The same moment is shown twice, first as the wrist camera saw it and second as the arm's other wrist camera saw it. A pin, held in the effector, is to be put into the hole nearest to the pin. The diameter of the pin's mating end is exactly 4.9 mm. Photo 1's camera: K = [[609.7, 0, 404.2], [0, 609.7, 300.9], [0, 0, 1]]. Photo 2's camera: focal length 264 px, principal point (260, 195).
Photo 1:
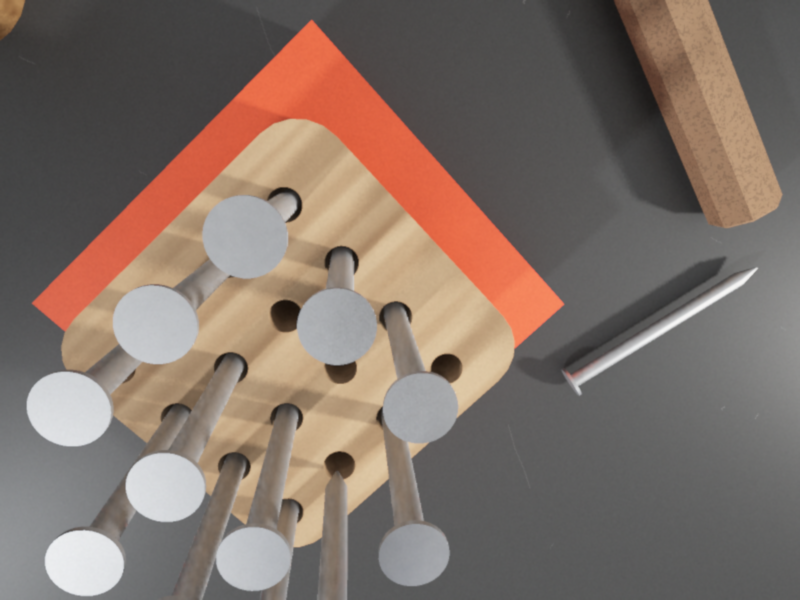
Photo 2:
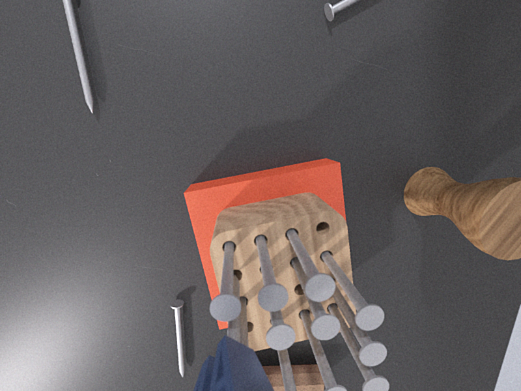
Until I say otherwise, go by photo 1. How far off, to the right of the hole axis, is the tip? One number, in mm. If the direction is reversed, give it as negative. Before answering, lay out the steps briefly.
Tip at (337, 472), hole at (339, 465)
Gap along the axis ≈ 1.3 mm
Pushed straight in, it lands at (337, 469)
Its miss has a component of 2.1 px to the left
Scale that way ≈ 4.3 px/mm
Offset = 2.1 / 4.3 = 0.5 mm
So: -0.5
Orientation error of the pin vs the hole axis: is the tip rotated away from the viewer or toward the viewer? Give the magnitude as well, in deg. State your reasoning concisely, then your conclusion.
Tip at (337, 472)
30 mm back along its center line: (333, 555)
If it were straight, that would be at (333, 555)
The difference has a component of 0.4 px away from the viewer
At about 4.74 px/mm, that's 0.4 / 4.74 = 0.1 mm
Its rear end leans asin(0.1 / 30) = 0° that way
So: 0°
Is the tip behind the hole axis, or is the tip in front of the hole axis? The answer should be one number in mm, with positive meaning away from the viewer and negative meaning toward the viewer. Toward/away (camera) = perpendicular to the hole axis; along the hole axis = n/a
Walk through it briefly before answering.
Photo 1: tip at (337, 472), hole at (339, 465)
Photo 2: tip at (234, 275), hole at (235, 275)
Let g be the gap along the axis, d the offset away from photo 1's camera, and s the offset to the right in photo 1
s ≈ -0.5 mm
In photo 1 it looks 1.5 mm out along the axis: 0.48 g + 0.88 d = 1.5
In photo 2 it looks -0.2 mm out along the axis: 0.51 g - 0.49 d + 0.71 s = -0.2
Solving: g = 1.3 mm, d = 1.0 mm
So: 1.0
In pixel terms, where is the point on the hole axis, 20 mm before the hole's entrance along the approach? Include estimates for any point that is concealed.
(337, 515)
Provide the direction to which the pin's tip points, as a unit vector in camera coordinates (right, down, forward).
[-0.09, -0.24, 0.97]
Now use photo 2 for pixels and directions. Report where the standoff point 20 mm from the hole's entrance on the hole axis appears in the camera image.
(235, 298)
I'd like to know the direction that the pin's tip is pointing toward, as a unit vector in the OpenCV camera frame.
[-0.08, -0.24, 0.97]
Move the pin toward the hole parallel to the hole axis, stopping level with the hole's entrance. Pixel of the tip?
(234, 273)
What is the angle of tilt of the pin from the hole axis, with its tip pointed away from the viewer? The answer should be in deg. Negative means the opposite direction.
0
